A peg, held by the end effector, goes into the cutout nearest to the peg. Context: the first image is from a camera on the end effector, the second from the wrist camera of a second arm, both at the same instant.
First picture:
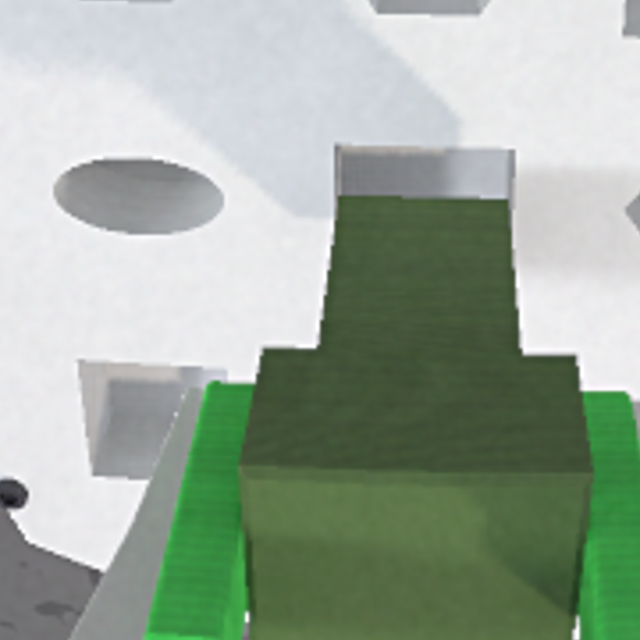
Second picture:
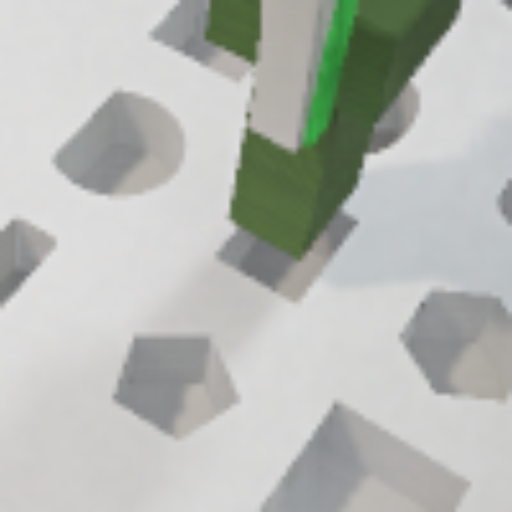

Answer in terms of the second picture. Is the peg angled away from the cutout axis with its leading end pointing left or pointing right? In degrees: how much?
0°

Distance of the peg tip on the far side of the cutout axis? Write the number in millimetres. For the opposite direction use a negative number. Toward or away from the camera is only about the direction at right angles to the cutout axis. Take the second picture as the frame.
0

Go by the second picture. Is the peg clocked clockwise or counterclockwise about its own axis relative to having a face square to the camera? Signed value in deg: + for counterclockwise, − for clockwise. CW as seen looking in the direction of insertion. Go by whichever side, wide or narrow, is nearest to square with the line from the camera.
-20

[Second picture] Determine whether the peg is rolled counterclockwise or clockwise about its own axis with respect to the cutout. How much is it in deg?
0°

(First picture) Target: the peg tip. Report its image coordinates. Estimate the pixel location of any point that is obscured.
[422, 249]

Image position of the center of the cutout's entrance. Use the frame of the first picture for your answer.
[423, 206]

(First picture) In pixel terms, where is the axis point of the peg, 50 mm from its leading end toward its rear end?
[416, 460]

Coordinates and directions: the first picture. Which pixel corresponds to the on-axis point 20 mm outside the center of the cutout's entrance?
[421, 273]

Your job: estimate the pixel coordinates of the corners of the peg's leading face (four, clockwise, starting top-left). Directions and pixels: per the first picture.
[338, 194], [508, 198], [502, 301], [339, 297]

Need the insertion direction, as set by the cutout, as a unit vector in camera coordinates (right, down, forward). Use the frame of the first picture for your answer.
[0.03, -0.32, 0.95]

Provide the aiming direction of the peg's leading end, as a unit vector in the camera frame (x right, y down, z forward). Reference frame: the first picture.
[0.03, -0.32, 0.95]

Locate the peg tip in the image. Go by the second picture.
[293, 202]

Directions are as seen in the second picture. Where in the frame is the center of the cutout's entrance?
[288, 238]

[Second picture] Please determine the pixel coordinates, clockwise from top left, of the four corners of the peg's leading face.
[286, 147], [357, 186], [300, 261], [227, 219]

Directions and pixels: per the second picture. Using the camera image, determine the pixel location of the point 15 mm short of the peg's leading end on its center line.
[304, 157]

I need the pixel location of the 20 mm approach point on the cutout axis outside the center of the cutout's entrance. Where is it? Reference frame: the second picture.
[302, 180]

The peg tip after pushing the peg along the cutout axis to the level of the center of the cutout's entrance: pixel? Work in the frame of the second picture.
[285, 236]

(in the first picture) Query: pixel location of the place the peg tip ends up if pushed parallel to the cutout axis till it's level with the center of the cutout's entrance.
[423, 210]

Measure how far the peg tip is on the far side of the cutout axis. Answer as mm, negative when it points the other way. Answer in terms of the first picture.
1
